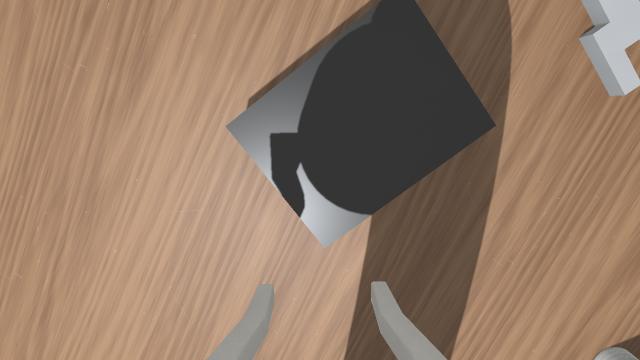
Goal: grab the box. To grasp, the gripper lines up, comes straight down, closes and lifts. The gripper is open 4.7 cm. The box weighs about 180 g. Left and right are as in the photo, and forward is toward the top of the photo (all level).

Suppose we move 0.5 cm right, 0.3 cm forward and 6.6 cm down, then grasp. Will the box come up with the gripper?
No

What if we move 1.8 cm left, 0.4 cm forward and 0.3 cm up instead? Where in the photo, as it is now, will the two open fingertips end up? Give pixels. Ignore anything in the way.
(235, 289) and (334, 287)

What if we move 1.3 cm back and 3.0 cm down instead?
(281, 286) and (362, 284)

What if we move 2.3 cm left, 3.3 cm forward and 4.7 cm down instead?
(243, 203) and (321, 201)

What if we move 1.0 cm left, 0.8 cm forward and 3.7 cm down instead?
(264, 248) and (344, 246)
